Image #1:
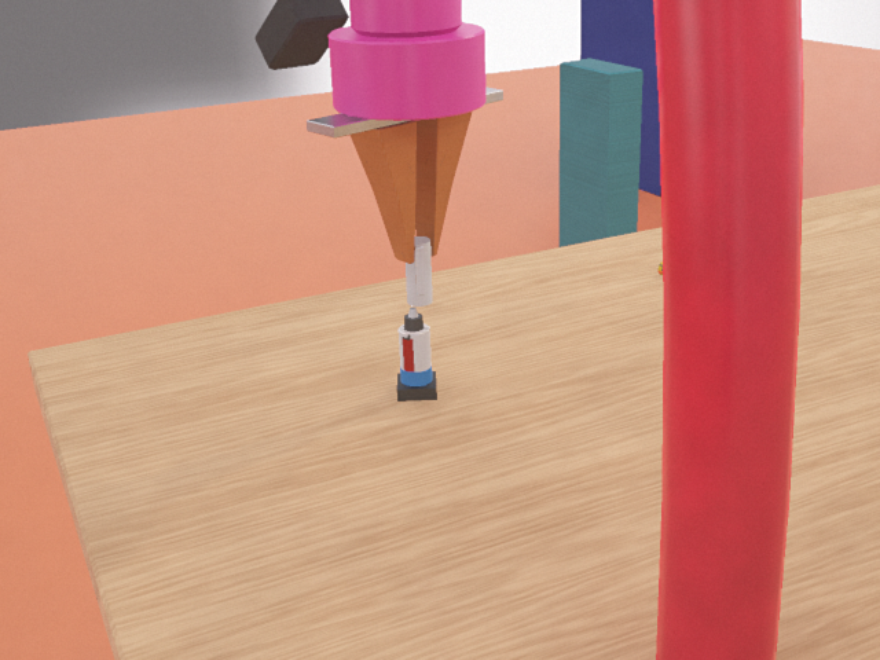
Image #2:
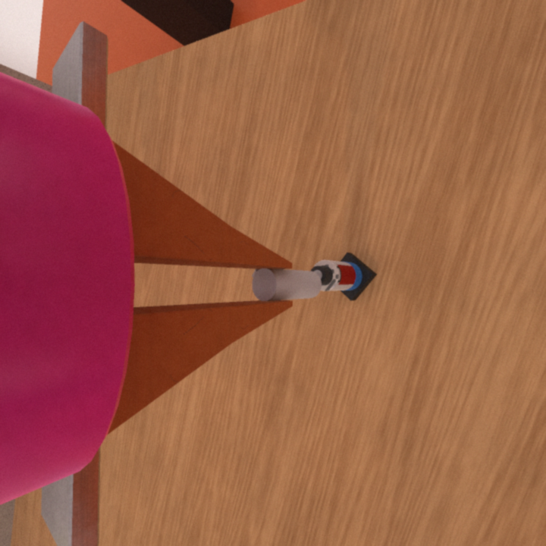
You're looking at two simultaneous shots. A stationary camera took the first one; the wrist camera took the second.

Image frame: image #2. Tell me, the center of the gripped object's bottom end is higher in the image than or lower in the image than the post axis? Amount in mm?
5 mm lower
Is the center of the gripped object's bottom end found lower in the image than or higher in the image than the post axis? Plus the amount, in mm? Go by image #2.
5 mm lower
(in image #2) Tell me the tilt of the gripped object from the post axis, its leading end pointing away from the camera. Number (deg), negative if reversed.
-1
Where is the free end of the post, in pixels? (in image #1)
[413, 308]
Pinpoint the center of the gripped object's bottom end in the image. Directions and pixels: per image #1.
[419, 301]
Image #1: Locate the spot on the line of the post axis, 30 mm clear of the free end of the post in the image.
[410, 259]
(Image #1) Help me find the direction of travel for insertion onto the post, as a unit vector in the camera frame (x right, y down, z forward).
[0.04, 0.92, 0.38]
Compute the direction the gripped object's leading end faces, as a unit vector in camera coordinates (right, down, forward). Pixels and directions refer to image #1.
[0.03, 0.92, 0.40]
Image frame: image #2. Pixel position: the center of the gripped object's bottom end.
[309, 284]
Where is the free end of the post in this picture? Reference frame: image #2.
[312, 275]
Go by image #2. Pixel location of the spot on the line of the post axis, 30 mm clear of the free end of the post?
[279, 273]
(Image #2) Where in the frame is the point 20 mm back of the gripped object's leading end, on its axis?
[287, 284]
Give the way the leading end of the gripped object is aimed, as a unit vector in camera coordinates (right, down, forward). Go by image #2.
[0.64, 0.03, 0.76]
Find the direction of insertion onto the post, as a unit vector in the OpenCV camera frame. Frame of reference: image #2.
[0.63, 0.02, 0.78]
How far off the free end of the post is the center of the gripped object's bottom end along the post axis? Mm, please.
2 mm
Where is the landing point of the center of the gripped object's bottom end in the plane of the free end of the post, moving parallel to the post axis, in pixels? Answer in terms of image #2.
[312, 284]
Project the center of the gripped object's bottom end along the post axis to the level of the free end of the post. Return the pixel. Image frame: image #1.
[420, 305]
